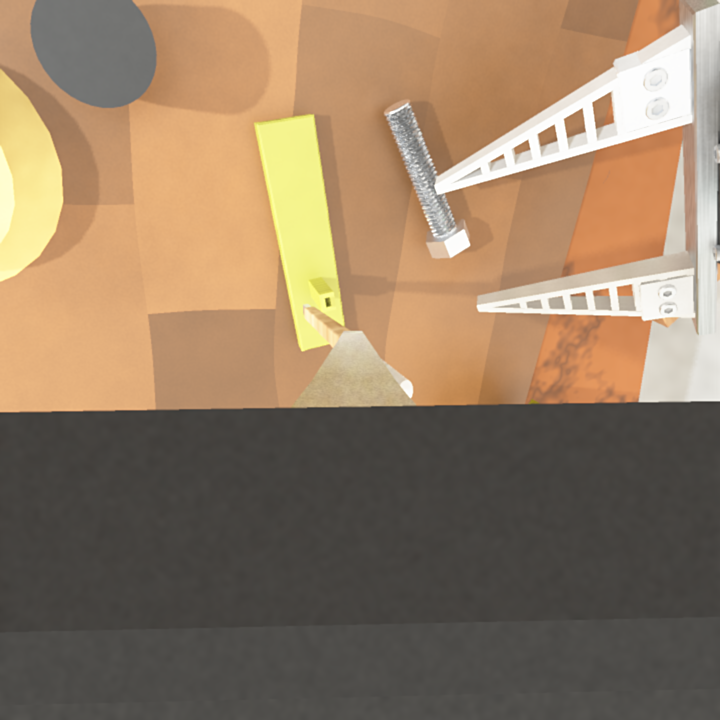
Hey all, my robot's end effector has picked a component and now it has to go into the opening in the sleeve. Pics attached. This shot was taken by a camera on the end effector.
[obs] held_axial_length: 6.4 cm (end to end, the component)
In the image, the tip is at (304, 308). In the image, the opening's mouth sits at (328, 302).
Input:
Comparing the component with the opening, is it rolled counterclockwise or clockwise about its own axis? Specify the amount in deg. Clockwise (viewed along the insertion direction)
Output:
8° clockwise
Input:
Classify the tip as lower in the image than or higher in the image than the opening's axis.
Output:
higher
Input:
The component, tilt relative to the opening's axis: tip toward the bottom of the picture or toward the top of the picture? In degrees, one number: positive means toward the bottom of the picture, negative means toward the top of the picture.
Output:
2
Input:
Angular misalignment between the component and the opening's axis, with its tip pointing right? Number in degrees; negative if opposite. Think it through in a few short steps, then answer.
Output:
Tip at (304, 308)
20 mm back along its center line: (328, 328)
If it were straight, that would be at (320, 332)
The difference has a component of 9.2 px right
At about 3.2 px/mm, that's 9.2 / 3.2 = 2.9 mm
Its tail end leans asin(2.9 / 20) = 8° that way, so its tip points left
Answer: -8
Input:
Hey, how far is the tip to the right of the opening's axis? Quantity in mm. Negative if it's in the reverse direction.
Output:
-10.4
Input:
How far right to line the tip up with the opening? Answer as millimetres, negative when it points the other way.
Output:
10.4
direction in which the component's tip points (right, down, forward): [-0.45, -0.39, 0.80]
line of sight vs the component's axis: 28°
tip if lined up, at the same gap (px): (334, 310)
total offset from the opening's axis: 10.7 mm
